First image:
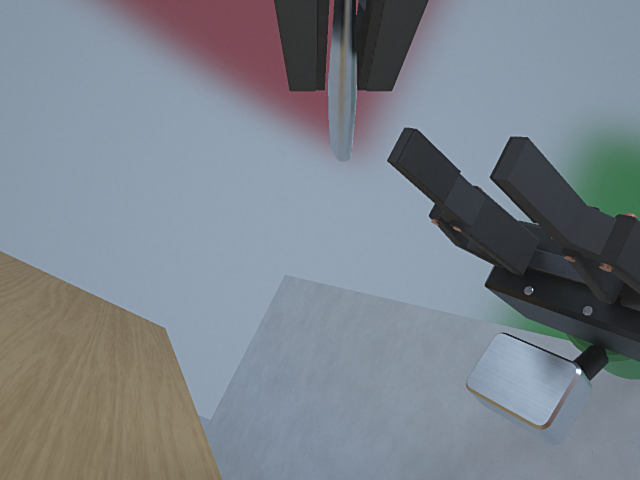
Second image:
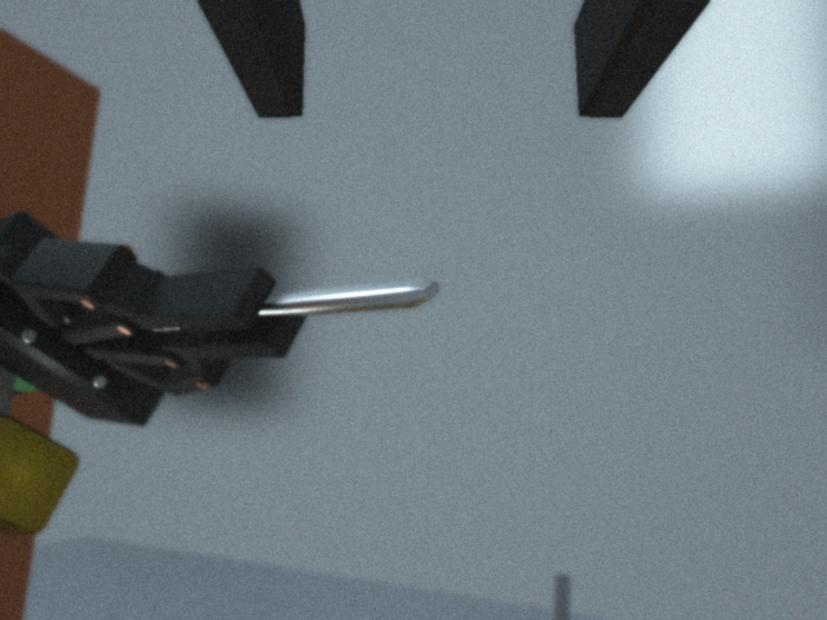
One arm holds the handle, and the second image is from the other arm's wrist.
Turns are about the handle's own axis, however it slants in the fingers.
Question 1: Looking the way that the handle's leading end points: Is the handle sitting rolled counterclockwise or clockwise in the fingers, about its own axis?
counterclockwise
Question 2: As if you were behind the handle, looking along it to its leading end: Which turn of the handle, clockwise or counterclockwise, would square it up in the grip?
clockwise
